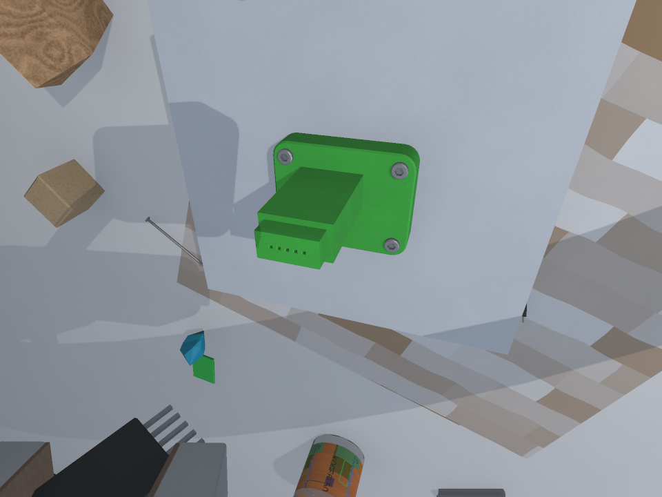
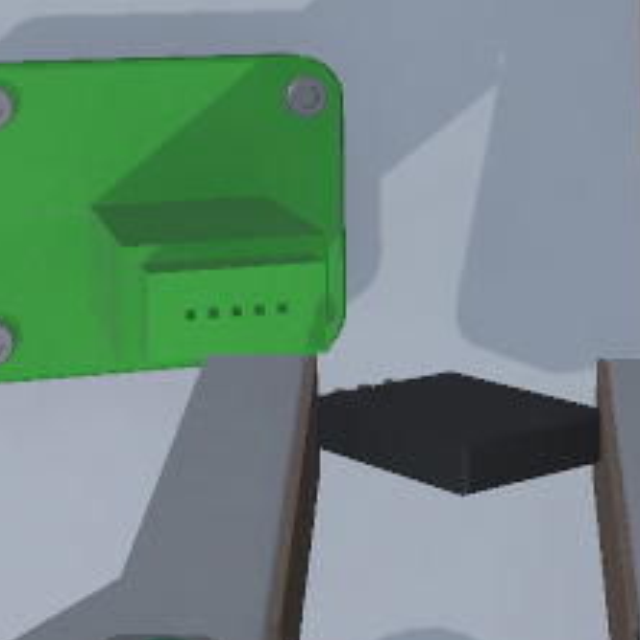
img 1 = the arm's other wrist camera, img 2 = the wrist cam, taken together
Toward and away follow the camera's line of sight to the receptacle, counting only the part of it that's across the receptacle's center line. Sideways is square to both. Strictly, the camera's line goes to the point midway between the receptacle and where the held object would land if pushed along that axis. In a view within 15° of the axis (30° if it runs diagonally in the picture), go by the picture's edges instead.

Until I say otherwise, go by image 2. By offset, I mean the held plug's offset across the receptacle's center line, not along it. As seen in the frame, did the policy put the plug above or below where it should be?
Above

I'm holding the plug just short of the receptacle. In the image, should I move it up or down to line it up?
down

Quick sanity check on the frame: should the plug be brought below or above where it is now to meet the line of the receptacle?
Below

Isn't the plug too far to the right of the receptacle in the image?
No

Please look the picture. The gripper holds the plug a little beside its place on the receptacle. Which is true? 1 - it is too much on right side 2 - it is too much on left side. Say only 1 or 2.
2

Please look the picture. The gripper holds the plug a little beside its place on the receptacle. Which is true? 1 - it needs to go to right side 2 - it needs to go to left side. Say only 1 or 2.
1

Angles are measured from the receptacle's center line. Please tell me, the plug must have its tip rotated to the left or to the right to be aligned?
To the right.

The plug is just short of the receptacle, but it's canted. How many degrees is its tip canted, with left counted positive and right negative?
+23°
